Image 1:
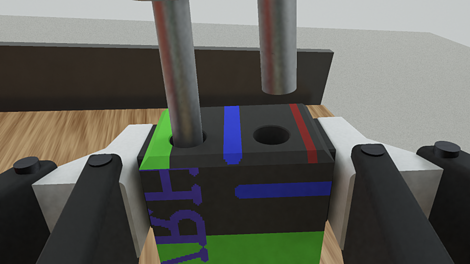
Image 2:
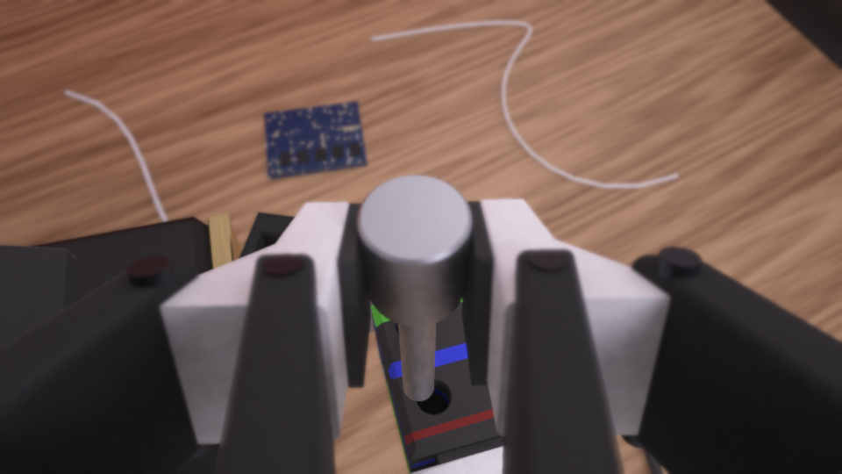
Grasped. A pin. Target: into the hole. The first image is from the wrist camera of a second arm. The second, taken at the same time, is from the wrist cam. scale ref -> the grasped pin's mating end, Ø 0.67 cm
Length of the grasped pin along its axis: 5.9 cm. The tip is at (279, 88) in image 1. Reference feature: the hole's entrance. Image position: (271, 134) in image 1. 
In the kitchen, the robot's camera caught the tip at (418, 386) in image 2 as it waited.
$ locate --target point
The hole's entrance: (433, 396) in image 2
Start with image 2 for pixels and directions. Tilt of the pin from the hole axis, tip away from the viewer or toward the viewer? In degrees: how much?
3° toward
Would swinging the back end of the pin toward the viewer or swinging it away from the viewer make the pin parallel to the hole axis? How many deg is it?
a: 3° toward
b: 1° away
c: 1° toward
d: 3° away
a
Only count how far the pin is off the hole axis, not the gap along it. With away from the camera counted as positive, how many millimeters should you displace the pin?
1.9 mm
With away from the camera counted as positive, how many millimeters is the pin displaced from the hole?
-1.9 mm
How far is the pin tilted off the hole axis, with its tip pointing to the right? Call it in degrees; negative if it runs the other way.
0
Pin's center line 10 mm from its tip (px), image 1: (277, 36)
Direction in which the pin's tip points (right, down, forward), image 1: [0.09, 0.87, 0.49]
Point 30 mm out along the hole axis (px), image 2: (435, 348)
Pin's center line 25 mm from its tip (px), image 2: (417, 333)
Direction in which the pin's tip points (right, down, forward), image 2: [0.01, 0.60, 0.80]
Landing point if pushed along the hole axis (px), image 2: (419, 404)
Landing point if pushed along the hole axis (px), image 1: (276, 143)
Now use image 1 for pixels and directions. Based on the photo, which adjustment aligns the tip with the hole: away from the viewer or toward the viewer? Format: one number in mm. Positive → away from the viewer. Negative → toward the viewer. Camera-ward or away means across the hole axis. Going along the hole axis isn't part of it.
3.7
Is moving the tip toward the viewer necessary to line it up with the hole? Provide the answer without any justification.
No
